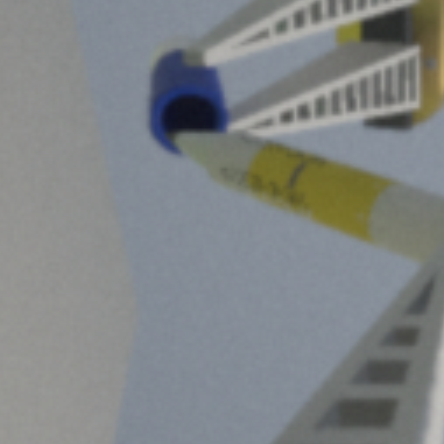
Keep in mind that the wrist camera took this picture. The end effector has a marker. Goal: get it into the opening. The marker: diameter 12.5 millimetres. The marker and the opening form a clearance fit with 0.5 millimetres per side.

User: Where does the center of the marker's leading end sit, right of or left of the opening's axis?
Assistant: left
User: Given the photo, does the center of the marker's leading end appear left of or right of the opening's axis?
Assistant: left
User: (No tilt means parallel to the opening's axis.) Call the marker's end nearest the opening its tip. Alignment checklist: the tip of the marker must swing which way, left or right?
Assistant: right
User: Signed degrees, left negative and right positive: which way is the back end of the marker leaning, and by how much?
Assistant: +31°
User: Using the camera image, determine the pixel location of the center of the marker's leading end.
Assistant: (166, 135)
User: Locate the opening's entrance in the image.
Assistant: (189, 120)
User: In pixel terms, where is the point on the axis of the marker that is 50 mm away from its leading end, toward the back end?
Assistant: (309, 185)
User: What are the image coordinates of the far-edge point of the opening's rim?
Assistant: (190, 147)
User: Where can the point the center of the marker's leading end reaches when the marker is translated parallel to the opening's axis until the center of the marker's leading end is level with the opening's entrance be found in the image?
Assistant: (166, 120)
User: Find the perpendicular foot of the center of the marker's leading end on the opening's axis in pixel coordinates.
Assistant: (190, 135)
